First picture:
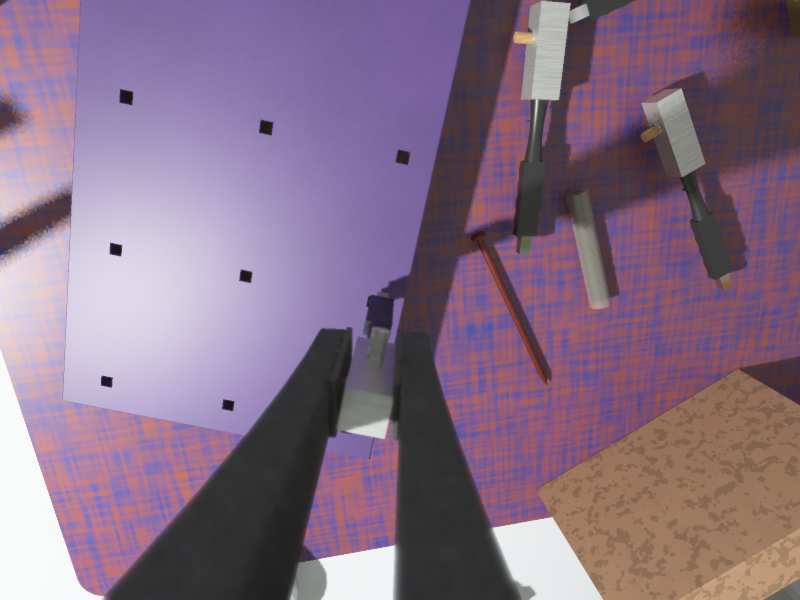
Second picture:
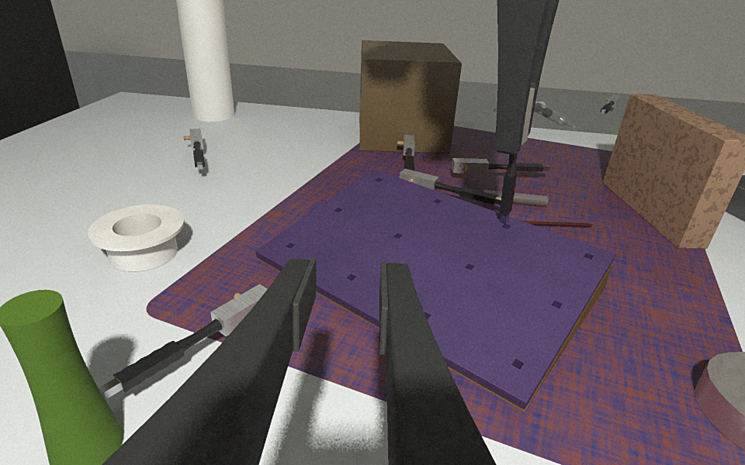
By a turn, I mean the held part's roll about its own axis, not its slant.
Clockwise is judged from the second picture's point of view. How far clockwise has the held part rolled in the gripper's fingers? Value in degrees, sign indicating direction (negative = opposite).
+10
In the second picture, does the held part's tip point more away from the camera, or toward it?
away
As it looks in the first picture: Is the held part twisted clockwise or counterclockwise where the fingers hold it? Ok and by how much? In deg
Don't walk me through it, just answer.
clockwise, 10°
